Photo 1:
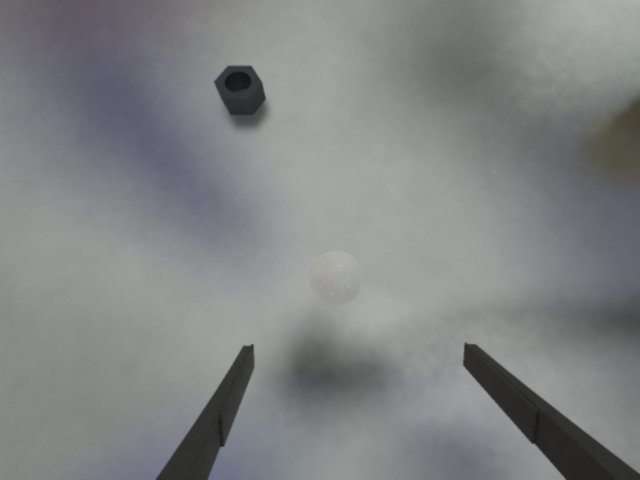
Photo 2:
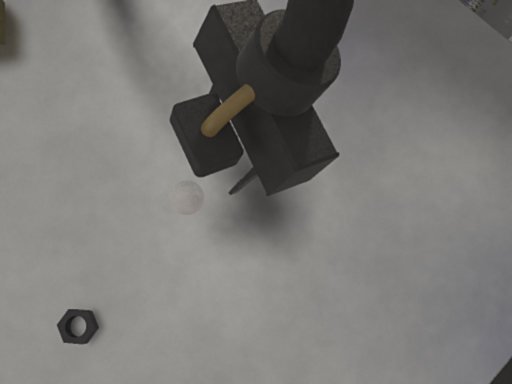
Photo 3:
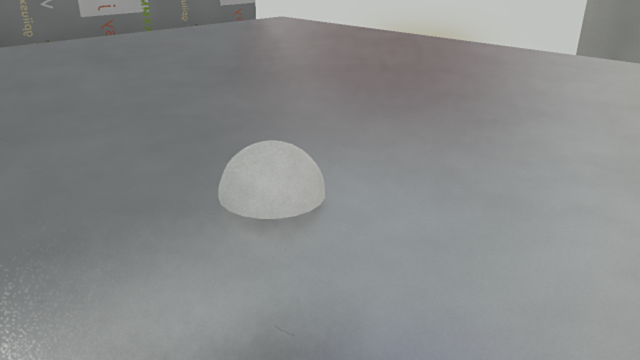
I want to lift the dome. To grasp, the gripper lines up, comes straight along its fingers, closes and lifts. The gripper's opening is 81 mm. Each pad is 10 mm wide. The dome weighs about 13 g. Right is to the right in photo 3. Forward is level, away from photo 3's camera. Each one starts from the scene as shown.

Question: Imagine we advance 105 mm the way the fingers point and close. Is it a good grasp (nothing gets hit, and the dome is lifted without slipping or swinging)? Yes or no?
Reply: No

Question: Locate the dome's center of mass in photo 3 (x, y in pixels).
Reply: [271, 175]

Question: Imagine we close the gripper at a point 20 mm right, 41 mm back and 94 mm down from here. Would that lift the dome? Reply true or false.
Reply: false
